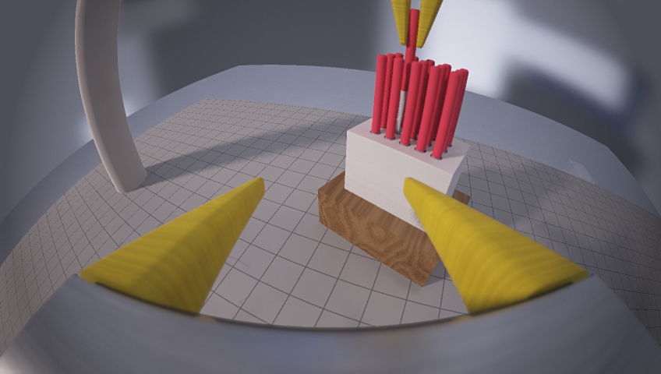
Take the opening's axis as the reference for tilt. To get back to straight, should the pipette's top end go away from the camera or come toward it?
Away
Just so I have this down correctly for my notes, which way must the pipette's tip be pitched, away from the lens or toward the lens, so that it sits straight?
Toward
